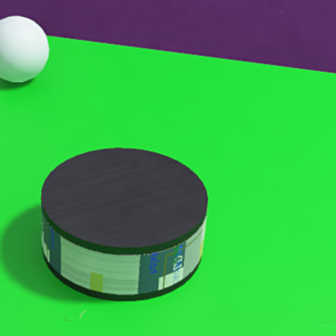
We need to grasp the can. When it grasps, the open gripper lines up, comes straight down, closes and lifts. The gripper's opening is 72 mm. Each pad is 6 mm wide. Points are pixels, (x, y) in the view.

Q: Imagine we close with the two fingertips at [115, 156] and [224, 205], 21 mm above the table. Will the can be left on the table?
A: Yes
